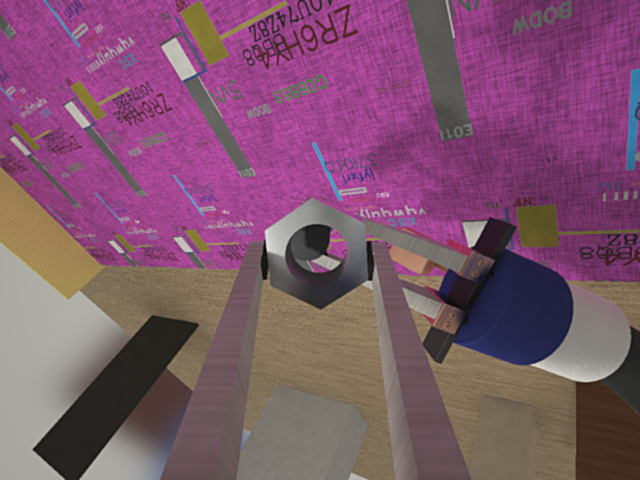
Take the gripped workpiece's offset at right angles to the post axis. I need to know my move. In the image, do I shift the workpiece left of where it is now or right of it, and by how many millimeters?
Left of it, 6.7 mm
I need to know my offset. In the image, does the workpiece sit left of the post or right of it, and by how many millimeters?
Right of it, 6.7 mm
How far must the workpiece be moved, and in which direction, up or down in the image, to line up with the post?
1.5 mm down
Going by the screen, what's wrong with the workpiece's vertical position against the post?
It's high
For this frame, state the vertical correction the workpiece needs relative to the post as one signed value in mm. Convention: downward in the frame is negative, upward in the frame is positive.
-1.5 mm
